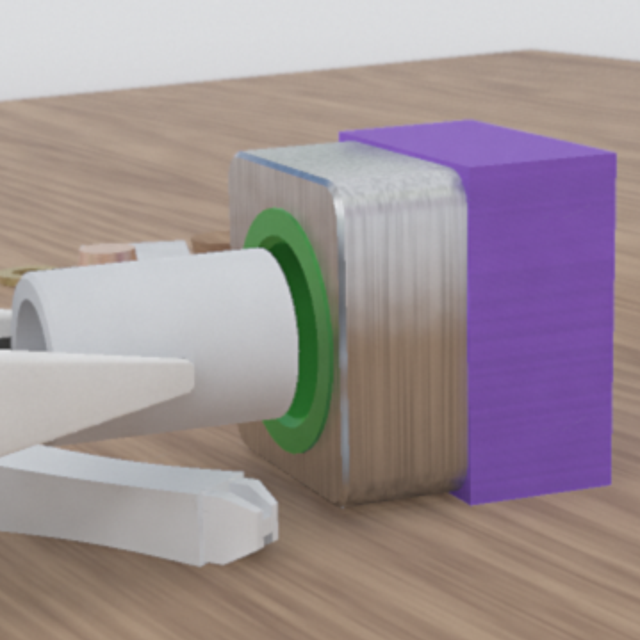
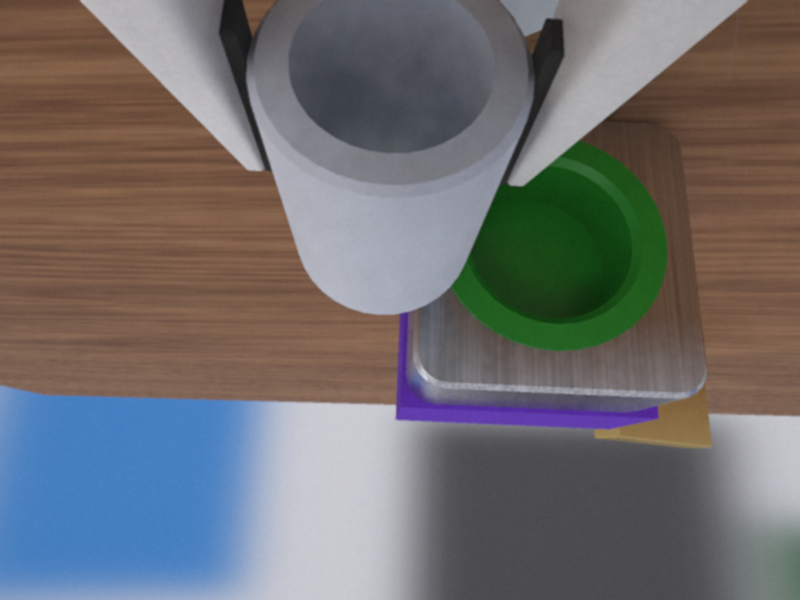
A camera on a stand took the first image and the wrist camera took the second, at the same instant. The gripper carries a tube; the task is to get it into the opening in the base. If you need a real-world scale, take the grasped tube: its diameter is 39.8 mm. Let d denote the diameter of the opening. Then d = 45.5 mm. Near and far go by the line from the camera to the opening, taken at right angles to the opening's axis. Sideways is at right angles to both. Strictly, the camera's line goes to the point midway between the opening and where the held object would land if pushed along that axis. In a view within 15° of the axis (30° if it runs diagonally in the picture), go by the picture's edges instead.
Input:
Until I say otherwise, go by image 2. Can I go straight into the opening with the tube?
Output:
Not yet. Shift the tube 3.9 cm to the right and 2.6 cm away from the viewer. Then guide it straight in.
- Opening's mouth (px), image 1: (281, 331)
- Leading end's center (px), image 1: (266, 333)
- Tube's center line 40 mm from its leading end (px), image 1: (102, 353)
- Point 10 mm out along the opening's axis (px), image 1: (244, 336)
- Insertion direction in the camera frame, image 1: [0.95, -0.14, 0.29]
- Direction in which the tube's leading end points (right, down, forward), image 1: [0.95, -0.14, 0.29]
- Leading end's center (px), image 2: (383, 231)
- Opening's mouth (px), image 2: (552, 235)
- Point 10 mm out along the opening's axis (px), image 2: (564, 220)
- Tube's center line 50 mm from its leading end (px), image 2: (390, 91)
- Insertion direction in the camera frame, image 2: [-0.04, 0.30, 0.95]
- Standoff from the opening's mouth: 2.2 cm
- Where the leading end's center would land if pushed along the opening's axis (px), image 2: (382, 264)
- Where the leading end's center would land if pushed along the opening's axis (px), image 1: (351, 323)
